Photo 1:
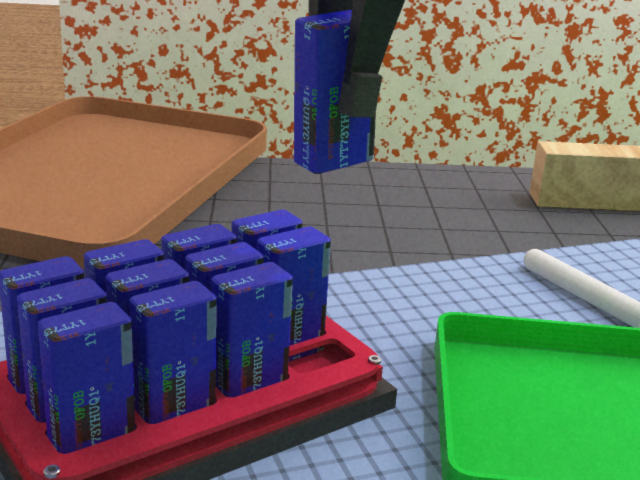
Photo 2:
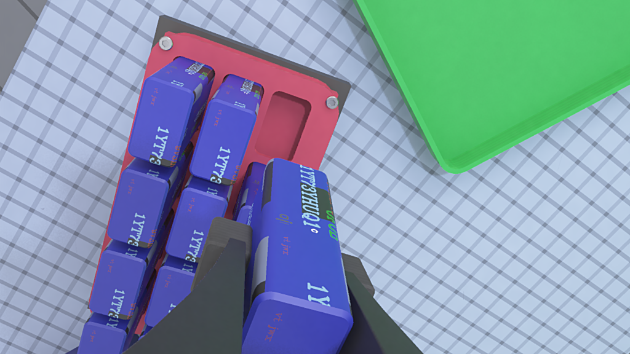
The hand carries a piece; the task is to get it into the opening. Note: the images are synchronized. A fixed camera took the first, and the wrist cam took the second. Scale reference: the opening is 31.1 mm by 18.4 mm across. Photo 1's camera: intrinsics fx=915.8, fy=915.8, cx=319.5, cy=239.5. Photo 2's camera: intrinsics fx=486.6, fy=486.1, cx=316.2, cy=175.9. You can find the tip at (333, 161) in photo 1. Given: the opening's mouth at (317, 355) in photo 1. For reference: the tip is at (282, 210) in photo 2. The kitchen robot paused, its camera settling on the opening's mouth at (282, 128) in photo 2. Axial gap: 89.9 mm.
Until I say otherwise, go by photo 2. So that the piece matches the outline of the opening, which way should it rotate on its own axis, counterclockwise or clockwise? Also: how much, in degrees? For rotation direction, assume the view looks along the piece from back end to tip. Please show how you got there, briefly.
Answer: Across its tip, its midline runs from (256, 202) to (308, 218)
Matched to the opening, that would run from (256, 202) to (308, 218)
So it's rolled about 0°
=> 0°

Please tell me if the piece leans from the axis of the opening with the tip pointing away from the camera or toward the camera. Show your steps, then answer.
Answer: If it were straight, the piece would be seen about 25° from end-on
It's seen about 29° from end-on
Its back end leans 29 - 25 = 4° away from the camera, so its tip points toward the camera
=> toward

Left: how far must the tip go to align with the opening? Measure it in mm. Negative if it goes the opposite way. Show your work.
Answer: Tip at (282, 210), opening at (282, 128)
Gap along the axis ≈ 89.9 mm
Pushed straight in, it lands at (284, 124)
Its miss has a component of 1.6 px right
Scale that way ≈ 2.23 px/mm
Offset = 1.6 / 2.23 = 0.7 mm
=> 0.7

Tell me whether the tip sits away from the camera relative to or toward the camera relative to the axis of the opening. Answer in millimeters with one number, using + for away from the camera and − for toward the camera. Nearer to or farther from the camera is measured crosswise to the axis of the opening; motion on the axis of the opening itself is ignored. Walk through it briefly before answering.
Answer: Photo 2: tip at (282, 210), opening at (282, 128)
Photo 1: tip at (333, 161), opening at (317, 355)
Let g be the gap along the axis, d the offset away from photo 2's camera, and s the offset to the right in photo 2
s ≈ 0.7 mm
In photo 2 it looks 22.7 mm out along the axis: 0.27 g + 0.96 d - 0.01 s = 22.7
In photo 1 it looks 77.0 mm out along the axis: 0.85 g - 0.43 d - 0.3 s = 77.0
Solving: g = 90.0 mm, d = -1.7 mm
=> -1.7
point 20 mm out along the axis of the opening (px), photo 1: (320, 315)
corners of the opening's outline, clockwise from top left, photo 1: (276, 355), (334, 336), (358, 355), (300, 375)
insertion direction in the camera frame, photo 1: [-0.05, 0.91, 0.42]
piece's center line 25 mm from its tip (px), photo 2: (281, 262)
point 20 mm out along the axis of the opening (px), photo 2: (282, 141)
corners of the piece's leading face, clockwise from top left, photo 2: (272, 157), (326, 174), (292, 258), (241, 243)
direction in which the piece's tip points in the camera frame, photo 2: [-0.05, -0.42, 0.91]
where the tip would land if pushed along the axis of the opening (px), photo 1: (321, 354)

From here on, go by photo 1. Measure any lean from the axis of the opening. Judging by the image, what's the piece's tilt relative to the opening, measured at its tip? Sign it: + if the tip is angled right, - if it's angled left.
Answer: 2°
